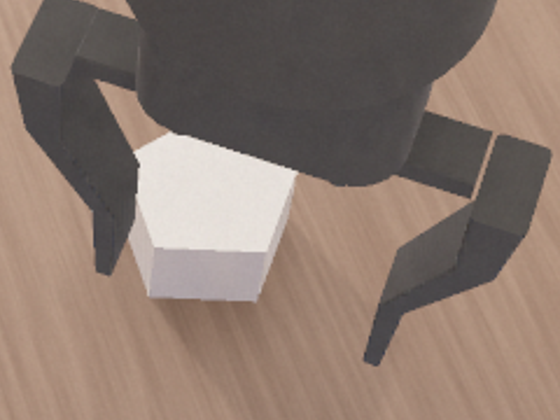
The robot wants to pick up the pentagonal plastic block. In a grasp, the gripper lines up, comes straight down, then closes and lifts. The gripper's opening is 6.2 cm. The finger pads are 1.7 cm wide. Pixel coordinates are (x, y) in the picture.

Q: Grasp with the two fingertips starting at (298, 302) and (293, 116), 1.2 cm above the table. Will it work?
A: No.
